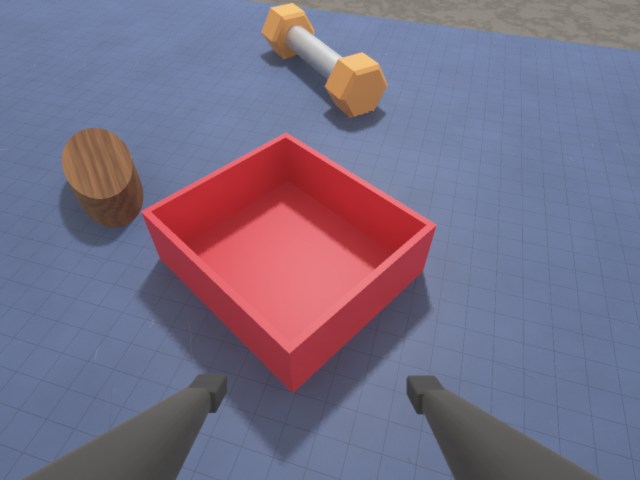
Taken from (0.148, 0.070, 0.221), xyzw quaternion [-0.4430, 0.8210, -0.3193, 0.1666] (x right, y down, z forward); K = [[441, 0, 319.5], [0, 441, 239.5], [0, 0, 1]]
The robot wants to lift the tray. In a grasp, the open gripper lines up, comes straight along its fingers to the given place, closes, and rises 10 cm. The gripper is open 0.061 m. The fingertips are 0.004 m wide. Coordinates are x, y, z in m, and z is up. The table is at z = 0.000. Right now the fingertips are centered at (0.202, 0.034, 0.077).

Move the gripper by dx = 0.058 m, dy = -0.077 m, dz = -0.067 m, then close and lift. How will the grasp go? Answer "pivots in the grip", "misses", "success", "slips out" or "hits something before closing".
success

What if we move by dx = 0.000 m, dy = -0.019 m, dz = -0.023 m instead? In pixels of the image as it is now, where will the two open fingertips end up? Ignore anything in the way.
(280, 383) and (434, 384)

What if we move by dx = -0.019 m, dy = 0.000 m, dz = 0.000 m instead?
(253, 432) and (446, 433)

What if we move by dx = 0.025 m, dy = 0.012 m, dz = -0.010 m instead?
(172, 358) and (333, 360)
